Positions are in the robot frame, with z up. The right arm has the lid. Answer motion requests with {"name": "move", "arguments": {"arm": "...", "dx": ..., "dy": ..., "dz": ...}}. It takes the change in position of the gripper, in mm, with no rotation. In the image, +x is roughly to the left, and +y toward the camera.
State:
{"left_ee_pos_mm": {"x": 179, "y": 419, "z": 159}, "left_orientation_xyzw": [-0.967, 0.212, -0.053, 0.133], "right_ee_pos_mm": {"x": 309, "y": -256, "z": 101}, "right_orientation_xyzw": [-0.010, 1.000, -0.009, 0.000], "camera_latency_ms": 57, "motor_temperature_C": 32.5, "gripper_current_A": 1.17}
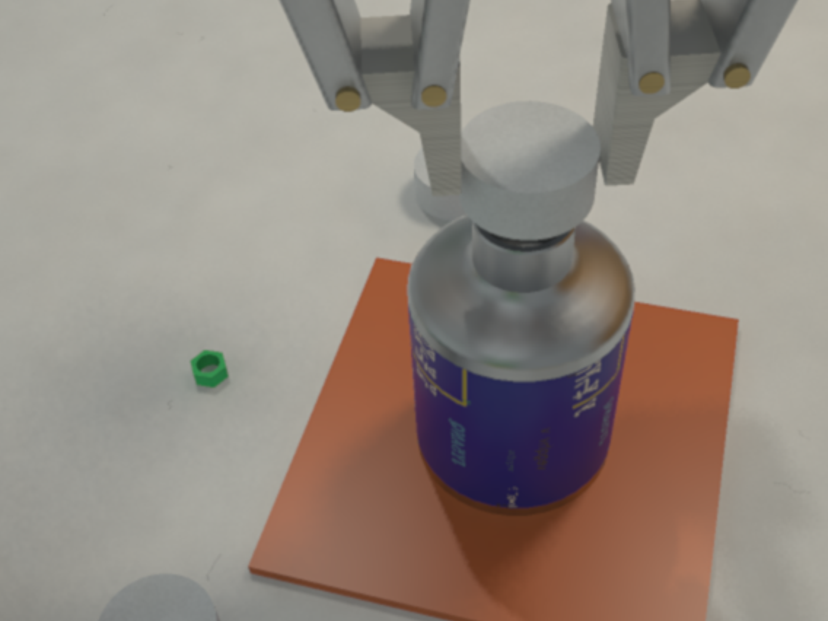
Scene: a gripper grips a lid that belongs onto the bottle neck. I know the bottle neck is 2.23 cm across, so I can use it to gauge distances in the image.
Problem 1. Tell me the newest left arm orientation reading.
[-0.967, 0.212, -0.053, 0.133]

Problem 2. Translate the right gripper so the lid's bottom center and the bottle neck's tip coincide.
{"name": "move", "arguments": {"arm": "right", "dx": 0, "dy": -2, "dz": -8}}
